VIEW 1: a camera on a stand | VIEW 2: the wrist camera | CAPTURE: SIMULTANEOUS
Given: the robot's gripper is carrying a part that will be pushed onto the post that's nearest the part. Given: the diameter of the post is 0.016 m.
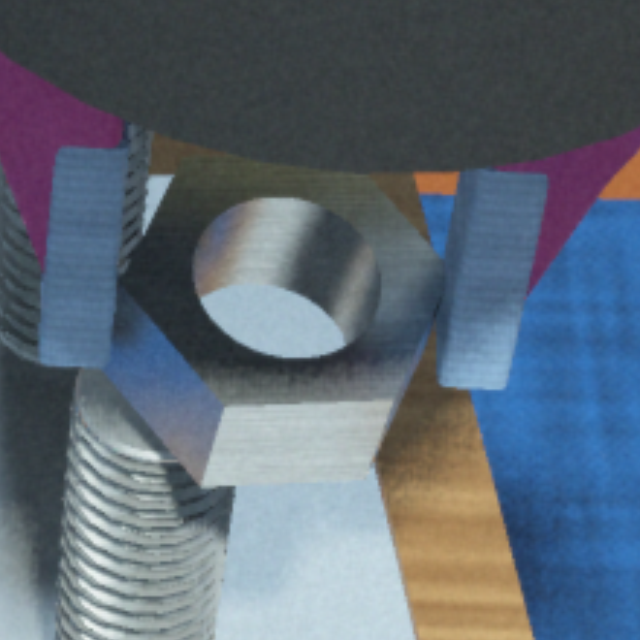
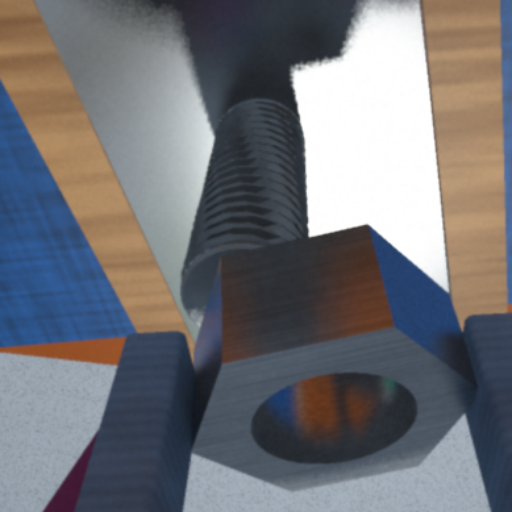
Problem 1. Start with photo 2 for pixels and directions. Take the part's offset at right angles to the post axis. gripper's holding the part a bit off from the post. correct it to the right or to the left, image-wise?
to the left
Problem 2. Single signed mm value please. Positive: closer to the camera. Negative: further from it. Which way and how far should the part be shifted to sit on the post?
-1
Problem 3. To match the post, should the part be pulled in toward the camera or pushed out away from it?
Pushed out
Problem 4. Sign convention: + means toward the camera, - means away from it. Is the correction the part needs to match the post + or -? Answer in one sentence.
The correction is -.
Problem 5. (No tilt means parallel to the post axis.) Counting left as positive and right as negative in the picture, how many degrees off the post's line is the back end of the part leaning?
-5°
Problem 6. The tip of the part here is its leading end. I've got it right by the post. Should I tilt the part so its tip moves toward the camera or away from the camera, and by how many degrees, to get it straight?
Tip away from the camera, 8°
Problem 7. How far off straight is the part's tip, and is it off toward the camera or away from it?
8°, toward the camera
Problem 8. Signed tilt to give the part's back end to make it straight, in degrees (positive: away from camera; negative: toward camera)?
-8°
